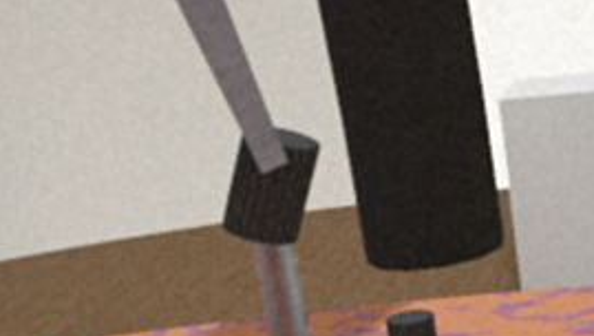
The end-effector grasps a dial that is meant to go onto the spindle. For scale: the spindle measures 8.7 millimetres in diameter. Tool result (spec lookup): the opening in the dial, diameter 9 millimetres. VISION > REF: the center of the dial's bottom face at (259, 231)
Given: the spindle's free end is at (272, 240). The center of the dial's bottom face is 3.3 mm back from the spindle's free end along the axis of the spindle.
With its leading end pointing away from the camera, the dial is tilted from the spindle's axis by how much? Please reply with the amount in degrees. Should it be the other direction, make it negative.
9
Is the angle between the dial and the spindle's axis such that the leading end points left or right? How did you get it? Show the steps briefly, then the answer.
Leading end at (259, 231)
10 mm back along its center line: (270, 184)
If it were straight, that would be at (250, 183)
The difference has a component of 19.5 px right
At about 5.14 px/mm, that's 19.5 / 5.14 = 3.8 mm
Its top leans asin(3.8 / 10) = 22° that way, so its leading end points left
Final answer: left
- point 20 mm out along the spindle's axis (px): (254, 145)
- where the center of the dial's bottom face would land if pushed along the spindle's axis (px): (262, 247)
